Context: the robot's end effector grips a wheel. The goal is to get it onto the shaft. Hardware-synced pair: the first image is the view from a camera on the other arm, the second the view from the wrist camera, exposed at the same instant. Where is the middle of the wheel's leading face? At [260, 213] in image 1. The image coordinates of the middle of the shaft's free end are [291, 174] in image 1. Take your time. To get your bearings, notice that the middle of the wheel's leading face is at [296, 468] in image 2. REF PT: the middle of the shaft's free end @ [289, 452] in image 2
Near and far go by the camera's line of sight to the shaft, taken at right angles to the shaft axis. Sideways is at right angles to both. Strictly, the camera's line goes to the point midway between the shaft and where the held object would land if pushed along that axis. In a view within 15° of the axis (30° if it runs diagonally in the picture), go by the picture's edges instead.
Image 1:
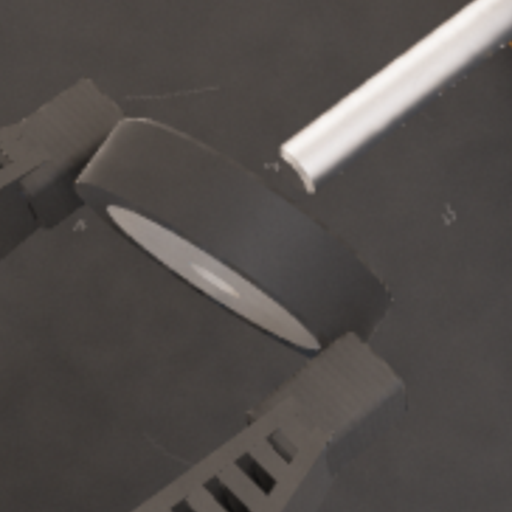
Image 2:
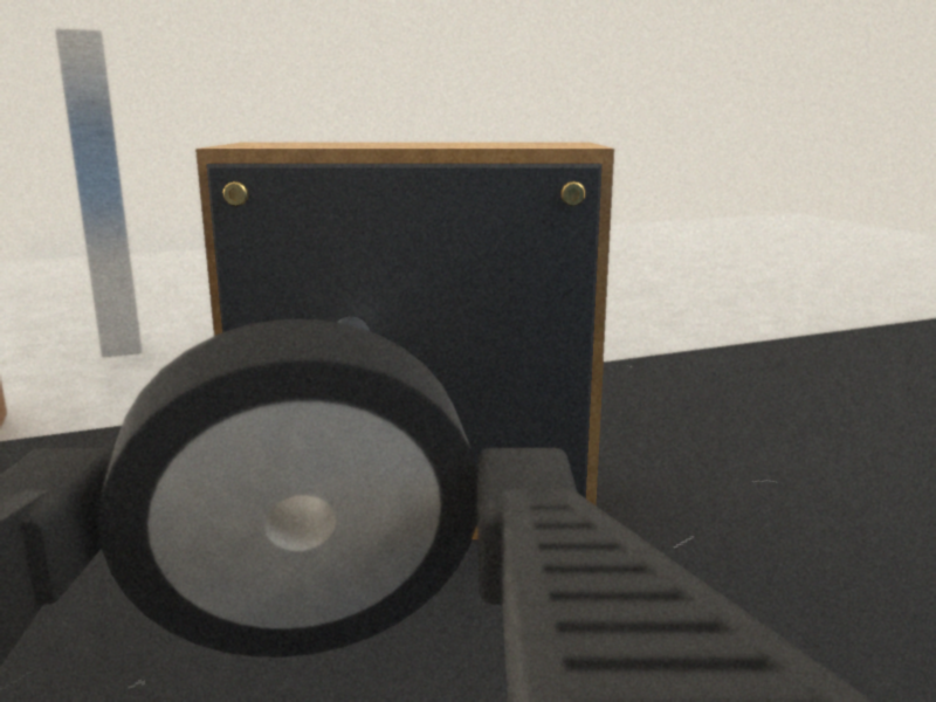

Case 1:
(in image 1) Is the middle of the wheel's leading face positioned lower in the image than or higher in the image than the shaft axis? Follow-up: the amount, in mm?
lower, 1.6 mm
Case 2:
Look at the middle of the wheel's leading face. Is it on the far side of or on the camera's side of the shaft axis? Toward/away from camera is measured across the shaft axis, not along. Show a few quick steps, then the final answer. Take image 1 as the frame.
Image 1: leading end at [260, 213], shaft at [291, 174]
Image 2: leading end at [296, 468], shaft at [289, 452]
Let g be the gap along the axis, d the offset away from image 1's camera, and s the offset downward in image 1
s ≈ 1.6 mm
In image 1 it looks 6.3 mm out along the axis: 0.96 g + 0.27 d = 6.3
In image 2 it looks 1.4 mm out along the axis: 0.46 g + 0.89 d + 0.02 s = 1.4
Solving: g = 7.2 mm, d = -2.2 mm
Answer: camera's side
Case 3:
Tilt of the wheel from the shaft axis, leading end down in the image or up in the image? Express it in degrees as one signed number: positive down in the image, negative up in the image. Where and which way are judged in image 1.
-17
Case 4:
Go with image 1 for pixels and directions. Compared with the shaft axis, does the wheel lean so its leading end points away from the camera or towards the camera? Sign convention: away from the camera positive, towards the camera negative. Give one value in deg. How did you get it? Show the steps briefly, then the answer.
If it were straight, the wheel would be seen about 76° from end-on
It's seen about 80° from end-on
Its tail end leans 80 - 76 = 4° away from the camera, so its leading end points towards the camera
Answer: -4
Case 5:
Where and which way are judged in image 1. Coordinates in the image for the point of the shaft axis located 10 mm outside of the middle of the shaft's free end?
[232, 219]
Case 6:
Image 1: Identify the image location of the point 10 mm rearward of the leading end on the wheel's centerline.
[216, 276]
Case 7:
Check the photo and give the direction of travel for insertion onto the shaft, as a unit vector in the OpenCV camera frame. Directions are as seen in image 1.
[0.71, -0.62, 0.33]
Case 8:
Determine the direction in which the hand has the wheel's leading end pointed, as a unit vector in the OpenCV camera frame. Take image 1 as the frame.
[0.52, -0.83, 0.22]
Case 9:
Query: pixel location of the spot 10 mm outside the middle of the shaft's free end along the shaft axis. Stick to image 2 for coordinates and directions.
[271, 486]
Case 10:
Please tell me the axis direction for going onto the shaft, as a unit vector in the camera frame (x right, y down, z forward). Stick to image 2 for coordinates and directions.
[0.00, -0.29, 0.96]
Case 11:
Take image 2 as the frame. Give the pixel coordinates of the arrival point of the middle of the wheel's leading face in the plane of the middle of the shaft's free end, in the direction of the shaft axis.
[308, 444]
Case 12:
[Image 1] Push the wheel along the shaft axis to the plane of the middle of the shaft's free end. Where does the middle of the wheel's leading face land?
[302, 181]
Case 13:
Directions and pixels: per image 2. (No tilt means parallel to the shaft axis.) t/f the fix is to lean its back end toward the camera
true
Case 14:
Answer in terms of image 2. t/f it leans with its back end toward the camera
false
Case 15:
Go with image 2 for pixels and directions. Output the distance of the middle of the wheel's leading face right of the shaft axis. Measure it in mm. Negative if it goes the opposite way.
1.7
